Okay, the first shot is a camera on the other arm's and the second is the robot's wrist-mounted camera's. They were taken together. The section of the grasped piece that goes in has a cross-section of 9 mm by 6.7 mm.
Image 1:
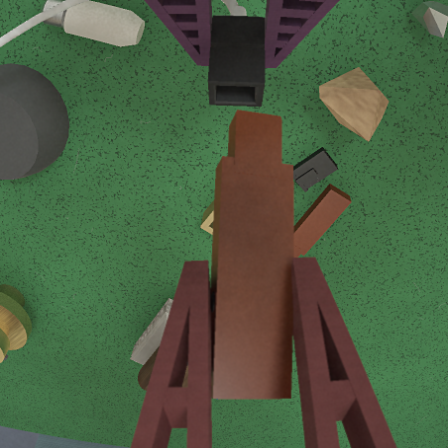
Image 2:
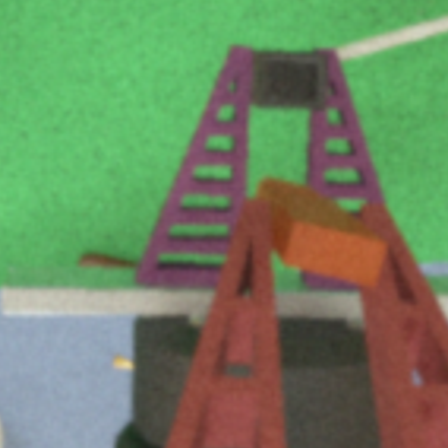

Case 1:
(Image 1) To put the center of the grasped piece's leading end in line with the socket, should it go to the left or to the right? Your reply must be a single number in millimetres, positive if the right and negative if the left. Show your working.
Tip at (254, 120), socket at (235, 95)
Gap along the axis ≈ 18.8 mm
Pushed straight in, it lands at (255, 46)
Its miss has a component of 18.4 px to the right
Scale that way ≈ 4.23 px/mm
Offset = 18.4 / 4.23 = 4.3 mm
=> -4.3
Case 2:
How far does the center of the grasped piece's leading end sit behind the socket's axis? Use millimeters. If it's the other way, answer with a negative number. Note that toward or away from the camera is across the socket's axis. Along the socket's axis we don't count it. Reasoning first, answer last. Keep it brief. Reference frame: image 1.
Tip at (254, 120), socket at (235, 95)
Gap along the axis ≈ 18.8 mm
Pushed straight in, it lands at (255, 46)
Its miss has a component of 49.3 px toward the viewer
Scale that way ≈ 2.34 px/mm
Offset = 49.3 / 2.34 = 21.1 mm
=> -21.1
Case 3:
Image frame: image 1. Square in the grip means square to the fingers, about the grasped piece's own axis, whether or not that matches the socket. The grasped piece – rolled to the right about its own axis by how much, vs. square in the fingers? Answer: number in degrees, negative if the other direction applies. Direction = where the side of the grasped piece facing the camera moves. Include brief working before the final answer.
Across its tip, its midline runs from (233, 117) to (275, 123)
Square in the fingers, that would run from (233, 119) to (276, 121)
So it's rolled about 12° to the right
=> 12
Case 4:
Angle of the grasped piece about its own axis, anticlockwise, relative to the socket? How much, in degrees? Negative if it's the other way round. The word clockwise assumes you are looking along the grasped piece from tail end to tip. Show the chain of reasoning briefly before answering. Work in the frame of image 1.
Across its tip, its midline runs from (233, 117) to (275, 123)
Matched to the socket, that would run from (233, 119) to (276, 121)
So it's rolled about 12° clockwise
=> -12
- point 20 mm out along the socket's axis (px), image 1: (233, 165)
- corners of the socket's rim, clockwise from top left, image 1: (215, 86), (256, 87), (255, 103), (216, 102)
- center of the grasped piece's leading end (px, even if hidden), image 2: (282, 197)
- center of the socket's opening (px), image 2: (293, 81)
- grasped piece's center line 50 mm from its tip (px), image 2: (331, 250)
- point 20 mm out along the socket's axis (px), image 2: (309, 85)
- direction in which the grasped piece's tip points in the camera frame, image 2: [-0.04, -0.16, 0.99]
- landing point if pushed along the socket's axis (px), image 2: (269, 183)
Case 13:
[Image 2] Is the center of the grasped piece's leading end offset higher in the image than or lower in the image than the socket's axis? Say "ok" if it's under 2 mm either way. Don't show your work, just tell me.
lower
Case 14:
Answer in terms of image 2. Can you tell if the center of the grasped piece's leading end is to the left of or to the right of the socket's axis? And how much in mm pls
left, 4.6 mm
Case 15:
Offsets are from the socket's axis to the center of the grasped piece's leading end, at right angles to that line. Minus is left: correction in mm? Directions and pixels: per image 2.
4.6 mm
